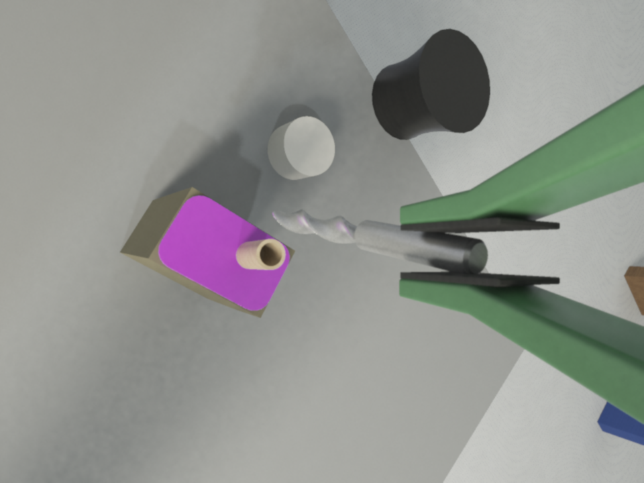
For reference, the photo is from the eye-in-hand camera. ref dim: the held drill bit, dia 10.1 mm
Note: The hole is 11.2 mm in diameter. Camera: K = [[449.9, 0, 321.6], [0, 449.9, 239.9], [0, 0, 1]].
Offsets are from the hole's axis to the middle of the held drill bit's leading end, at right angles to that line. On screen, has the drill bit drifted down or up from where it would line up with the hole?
Up
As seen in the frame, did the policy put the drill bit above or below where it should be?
Above
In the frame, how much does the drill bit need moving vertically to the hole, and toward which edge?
15.9 mm, toward the bottom edge
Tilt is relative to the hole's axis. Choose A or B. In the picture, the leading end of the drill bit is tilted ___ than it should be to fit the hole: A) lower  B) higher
B
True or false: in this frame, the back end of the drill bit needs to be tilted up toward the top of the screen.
True
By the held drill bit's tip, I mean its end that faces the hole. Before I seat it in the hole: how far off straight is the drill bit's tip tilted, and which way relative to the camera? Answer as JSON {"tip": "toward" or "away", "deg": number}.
{"tip": "toward", "deg": 7}
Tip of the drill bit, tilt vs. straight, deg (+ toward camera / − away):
7°
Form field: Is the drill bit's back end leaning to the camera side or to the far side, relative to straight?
The back end leans 7° to the far side.
